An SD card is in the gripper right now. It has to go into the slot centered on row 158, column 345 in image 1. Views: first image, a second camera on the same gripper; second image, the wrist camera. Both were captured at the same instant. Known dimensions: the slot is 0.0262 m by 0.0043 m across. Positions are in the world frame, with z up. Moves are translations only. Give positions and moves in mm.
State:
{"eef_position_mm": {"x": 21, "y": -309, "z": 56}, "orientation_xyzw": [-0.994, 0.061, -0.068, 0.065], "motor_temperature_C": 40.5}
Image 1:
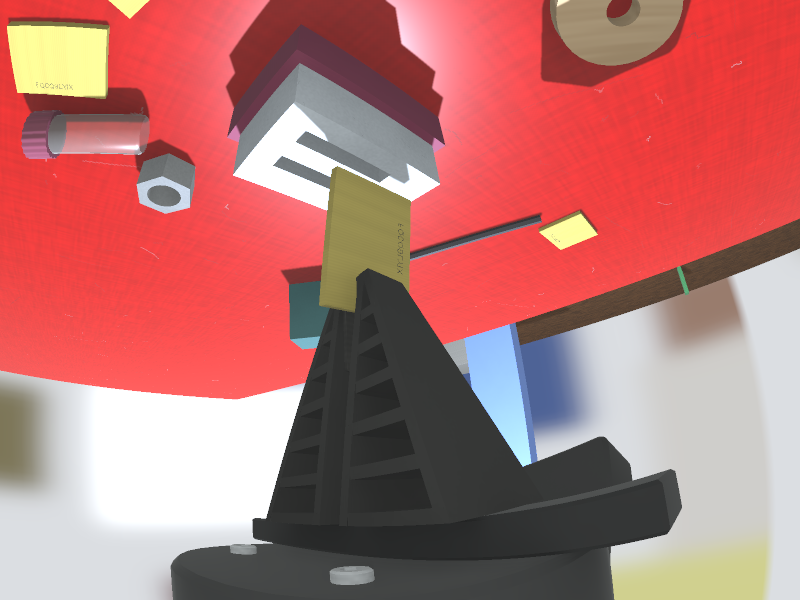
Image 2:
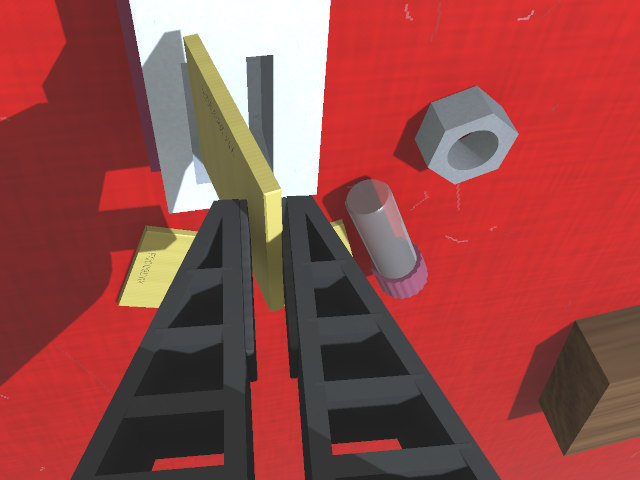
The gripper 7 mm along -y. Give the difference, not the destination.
{"x": 0, "y": -7, "z": 0}
